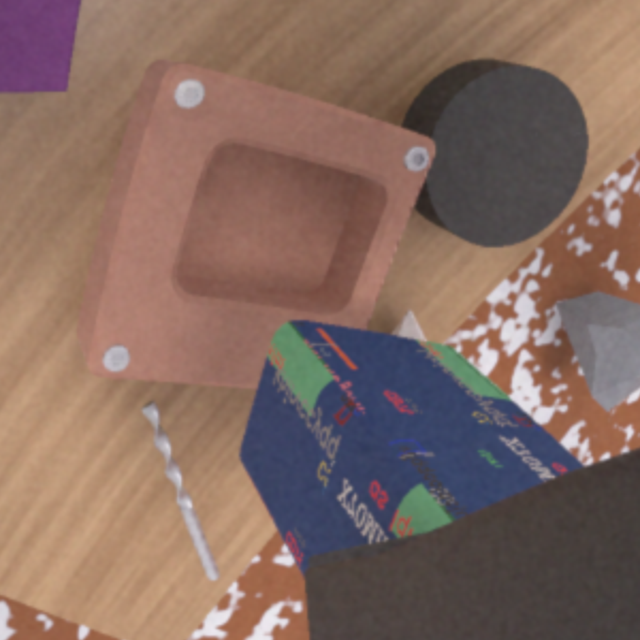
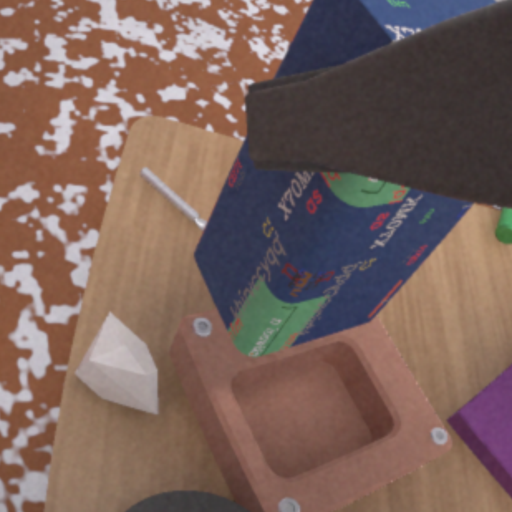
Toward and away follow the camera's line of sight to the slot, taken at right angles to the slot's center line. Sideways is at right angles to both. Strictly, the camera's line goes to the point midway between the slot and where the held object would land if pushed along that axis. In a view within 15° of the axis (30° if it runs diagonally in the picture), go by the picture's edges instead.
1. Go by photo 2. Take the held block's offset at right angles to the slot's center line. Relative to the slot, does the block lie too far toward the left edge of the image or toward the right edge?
It lies too far toward the left edge.
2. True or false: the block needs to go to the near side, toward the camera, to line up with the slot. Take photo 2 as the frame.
True
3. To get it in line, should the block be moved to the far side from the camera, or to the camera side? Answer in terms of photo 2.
To the camera side, 3.2 mm.
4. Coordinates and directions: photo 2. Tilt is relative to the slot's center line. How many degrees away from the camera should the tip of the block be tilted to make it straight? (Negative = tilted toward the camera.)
3°
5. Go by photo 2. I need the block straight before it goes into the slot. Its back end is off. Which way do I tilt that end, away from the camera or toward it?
Toward the camera.
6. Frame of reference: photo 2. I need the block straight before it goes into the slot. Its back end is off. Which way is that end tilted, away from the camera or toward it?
Away from the camera.
